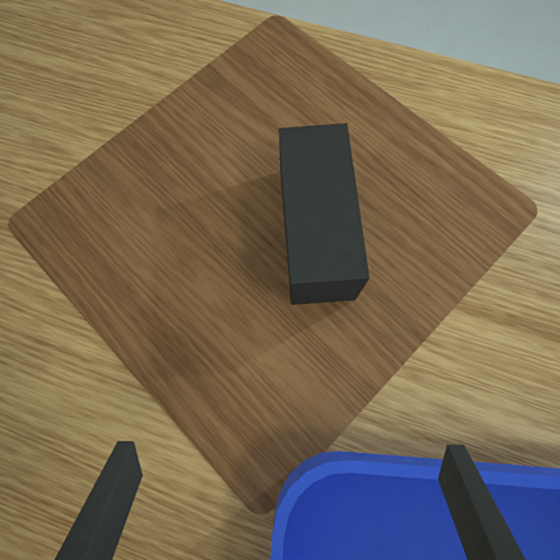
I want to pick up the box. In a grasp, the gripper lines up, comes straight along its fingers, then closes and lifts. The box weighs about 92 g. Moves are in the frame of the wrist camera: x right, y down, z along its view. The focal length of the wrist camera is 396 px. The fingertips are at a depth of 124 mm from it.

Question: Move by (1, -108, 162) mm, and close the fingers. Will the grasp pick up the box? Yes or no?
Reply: No

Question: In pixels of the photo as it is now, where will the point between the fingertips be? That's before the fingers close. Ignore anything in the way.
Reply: (285, 208)

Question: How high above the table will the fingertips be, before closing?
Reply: 50 mm
